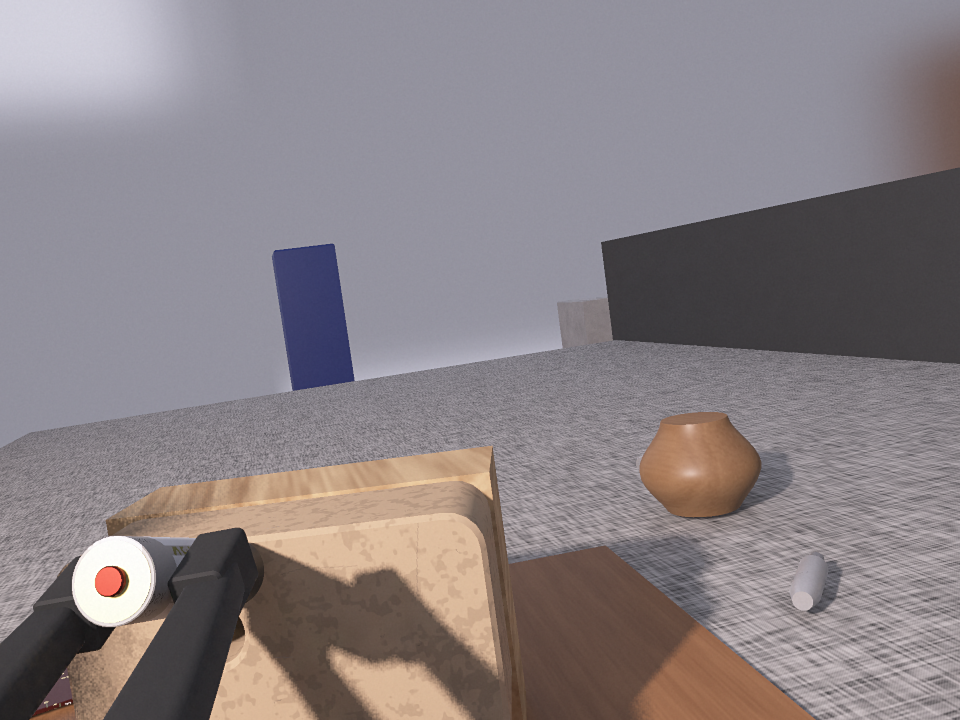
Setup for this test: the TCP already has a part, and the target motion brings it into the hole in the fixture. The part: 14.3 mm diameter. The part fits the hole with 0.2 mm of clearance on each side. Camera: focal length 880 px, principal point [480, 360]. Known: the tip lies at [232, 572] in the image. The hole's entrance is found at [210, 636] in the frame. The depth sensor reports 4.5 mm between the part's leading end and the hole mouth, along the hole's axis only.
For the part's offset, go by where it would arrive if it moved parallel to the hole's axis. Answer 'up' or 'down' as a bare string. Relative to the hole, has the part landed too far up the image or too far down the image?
up
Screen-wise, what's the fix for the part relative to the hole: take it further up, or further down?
Take it further down on the screen.
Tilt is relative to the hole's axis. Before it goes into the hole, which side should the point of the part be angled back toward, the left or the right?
It should be angled back toward the left.
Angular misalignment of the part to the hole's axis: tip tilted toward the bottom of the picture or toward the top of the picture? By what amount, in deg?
down, 17°
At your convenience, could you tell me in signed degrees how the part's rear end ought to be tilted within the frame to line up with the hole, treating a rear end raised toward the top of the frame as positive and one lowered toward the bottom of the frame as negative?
-17°
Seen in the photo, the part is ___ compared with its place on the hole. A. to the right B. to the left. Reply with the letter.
A
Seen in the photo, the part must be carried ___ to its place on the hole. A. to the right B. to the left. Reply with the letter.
B
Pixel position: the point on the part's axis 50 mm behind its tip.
[112, 581]
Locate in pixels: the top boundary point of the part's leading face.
[236, 539]
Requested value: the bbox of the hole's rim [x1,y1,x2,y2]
[178, 604, 243, 668]
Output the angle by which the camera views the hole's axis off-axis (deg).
29°
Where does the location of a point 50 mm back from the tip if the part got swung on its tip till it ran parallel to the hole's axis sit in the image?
[133, 676]
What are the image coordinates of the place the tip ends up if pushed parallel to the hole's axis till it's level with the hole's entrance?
[239, 565]
